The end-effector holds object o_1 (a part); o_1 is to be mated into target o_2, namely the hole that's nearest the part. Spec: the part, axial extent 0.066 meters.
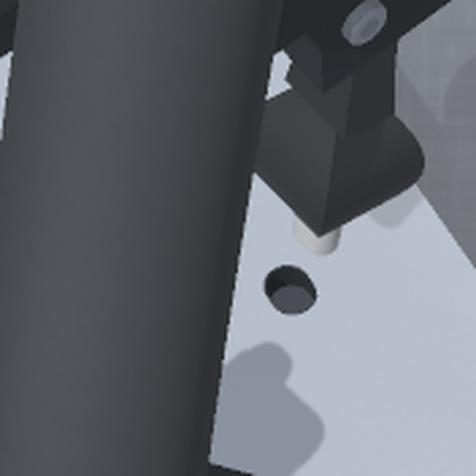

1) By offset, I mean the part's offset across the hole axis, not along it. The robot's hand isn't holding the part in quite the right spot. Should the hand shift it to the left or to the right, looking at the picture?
It should shift it to the left.
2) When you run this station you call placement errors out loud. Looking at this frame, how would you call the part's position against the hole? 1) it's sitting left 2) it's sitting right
2
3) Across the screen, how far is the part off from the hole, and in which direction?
4.5 mm to the right
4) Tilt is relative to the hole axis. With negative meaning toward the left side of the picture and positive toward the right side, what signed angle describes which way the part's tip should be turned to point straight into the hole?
+14°
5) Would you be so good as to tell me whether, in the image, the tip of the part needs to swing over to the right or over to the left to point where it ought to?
It needs to swing 14° over to the right.
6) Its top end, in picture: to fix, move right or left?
left
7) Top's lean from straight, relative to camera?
5° away from the camera.
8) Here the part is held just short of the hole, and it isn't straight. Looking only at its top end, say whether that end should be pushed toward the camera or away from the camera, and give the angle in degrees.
Toward the camera, 5°
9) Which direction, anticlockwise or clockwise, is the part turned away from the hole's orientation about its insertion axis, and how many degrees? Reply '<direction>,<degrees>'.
anticlockwise,11
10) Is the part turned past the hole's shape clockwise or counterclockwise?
counterclockwise
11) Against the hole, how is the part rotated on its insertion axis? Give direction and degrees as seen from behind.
Anticlockwise 11°
